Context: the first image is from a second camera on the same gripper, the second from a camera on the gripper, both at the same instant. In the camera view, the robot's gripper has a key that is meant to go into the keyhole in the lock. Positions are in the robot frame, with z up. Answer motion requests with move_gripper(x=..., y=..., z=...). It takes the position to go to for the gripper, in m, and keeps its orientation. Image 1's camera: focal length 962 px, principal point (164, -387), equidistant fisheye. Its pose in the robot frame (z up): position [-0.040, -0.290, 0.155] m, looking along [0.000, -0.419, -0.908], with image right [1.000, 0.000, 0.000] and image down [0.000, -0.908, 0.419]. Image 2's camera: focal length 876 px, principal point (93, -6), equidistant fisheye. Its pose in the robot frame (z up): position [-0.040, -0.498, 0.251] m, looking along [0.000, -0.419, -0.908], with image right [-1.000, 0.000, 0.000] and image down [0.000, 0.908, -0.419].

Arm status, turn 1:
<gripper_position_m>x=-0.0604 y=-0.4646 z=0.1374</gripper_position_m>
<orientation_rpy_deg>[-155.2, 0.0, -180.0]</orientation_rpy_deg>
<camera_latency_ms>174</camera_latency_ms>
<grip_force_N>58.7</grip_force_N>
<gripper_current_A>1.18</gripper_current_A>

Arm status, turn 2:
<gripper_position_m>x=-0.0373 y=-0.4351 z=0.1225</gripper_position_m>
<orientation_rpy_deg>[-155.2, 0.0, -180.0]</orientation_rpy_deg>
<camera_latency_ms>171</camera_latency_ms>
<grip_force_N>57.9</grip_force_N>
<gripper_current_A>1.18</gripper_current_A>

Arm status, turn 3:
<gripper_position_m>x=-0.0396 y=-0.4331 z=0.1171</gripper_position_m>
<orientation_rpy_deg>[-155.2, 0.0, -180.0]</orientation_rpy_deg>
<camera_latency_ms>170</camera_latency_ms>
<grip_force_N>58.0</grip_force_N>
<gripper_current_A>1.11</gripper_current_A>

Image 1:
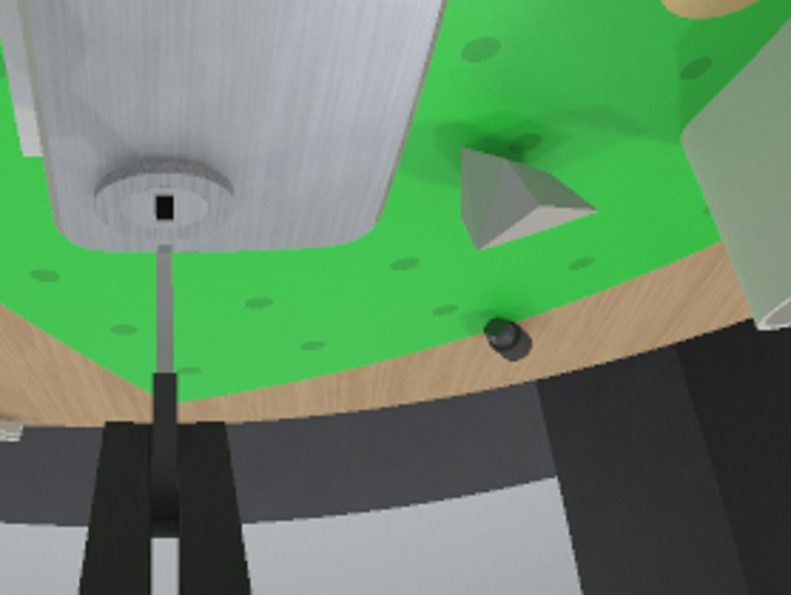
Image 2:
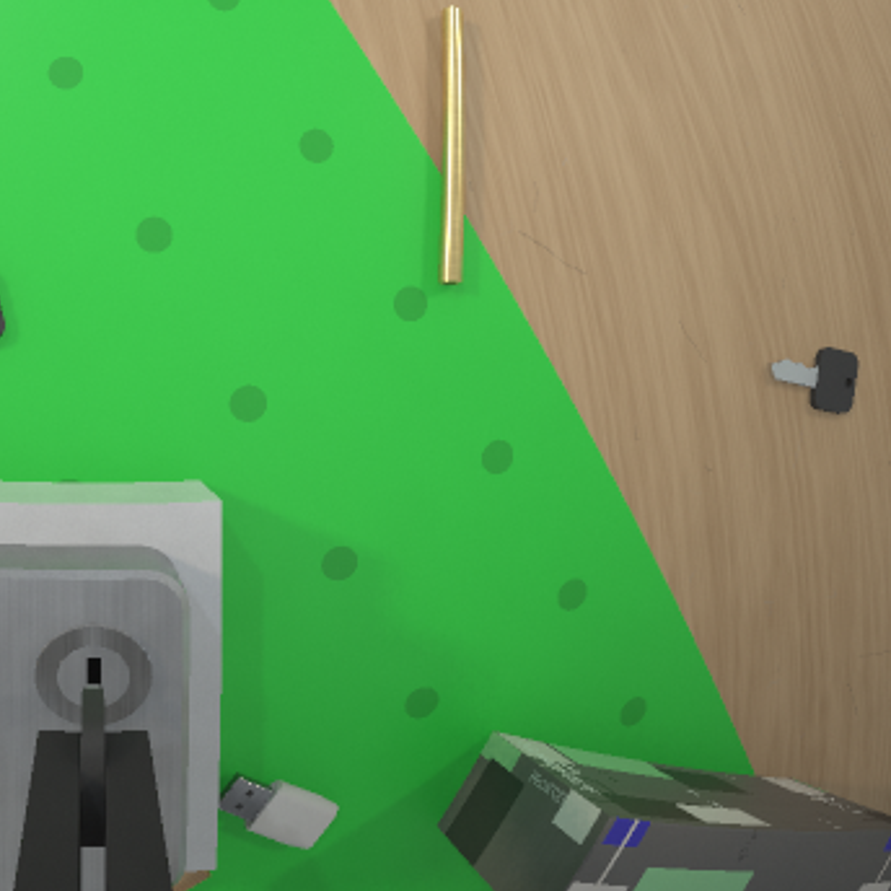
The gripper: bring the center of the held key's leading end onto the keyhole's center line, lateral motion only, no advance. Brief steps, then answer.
Now at x=-0.0396 y=-0.4331 z=0.1171
Move by x=-0.0001 y=0.0000 z=0.0000
x: -0.0396 - 0.0001 = -0.0397
y: -0.4331 + 0.0000 = -0.4331
z: 0.1171 + 0.0000 = 0.1171
So: move_gripper(x=-0.0397, y=-0.4331, z=0.1171)

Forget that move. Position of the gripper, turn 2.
x=-0.0373 y=-0.4351 z=0.1225
